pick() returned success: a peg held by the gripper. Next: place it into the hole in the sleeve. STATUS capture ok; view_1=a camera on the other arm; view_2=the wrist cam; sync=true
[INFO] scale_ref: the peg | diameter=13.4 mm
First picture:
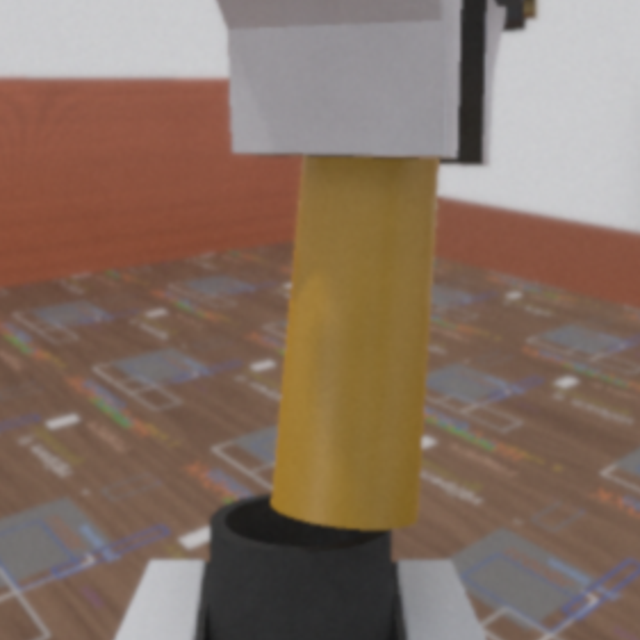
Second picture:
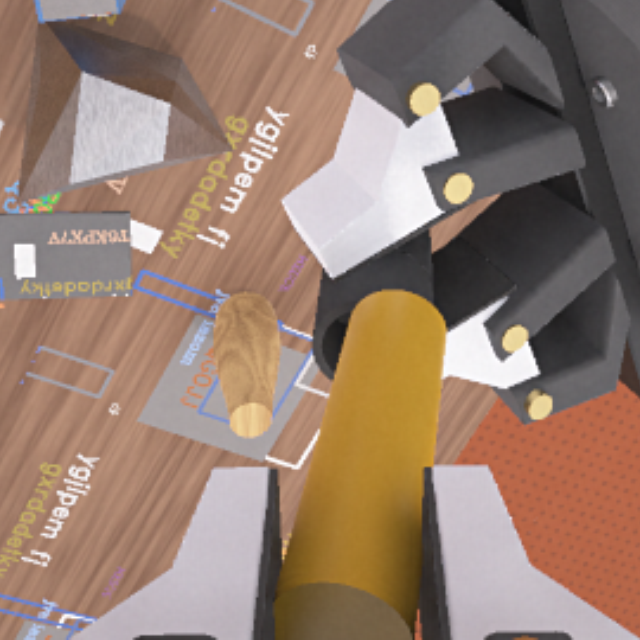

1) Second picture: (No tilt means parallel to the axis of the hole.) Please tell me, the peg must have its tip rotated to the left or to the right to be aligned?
To the left.

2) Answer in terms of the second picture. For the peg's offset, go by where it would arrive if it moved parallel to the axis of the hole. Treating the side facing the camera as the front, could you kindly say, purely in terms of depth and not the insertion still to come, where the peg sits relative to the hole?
In front of it

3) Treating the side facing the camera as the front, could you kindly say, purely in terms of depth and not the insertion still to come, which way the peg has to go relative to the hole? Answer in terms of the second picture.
Toward the back

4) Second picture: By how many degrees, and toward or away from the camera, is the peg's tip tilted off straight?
3.0 degrees, away from the camera.

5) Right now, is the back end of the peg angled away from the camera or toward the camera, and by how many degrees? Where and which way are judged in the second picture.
Toward the camera, 3.0 degrees

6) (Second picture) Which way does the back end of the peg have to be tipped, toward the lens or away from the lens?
Away from the lens

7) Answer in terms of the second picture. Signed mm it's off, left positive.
-3.3 mm
